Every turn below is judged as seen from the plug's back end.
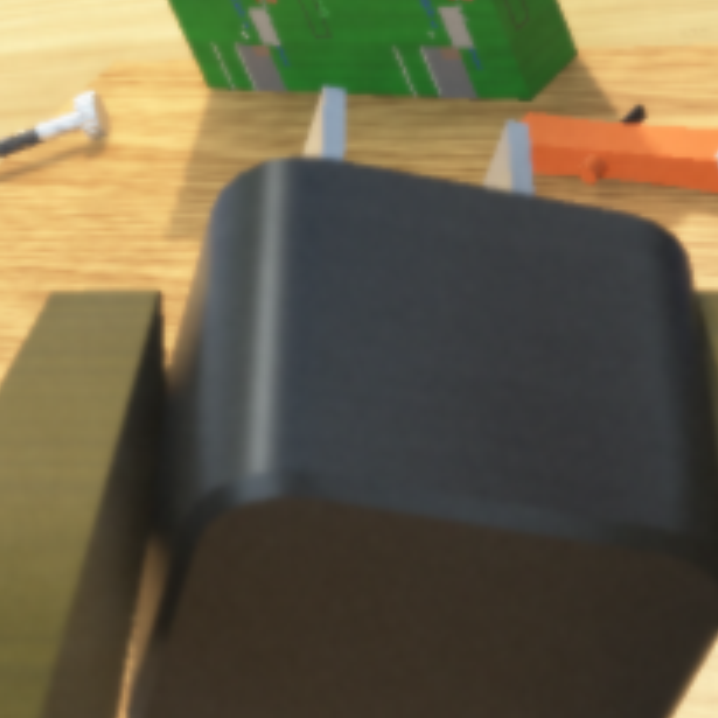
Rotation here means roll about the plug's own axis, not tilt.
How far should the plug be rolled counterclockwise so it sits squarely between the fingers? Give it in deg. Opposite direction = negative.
+15

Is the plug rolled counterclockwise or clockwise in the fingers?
Clockwise
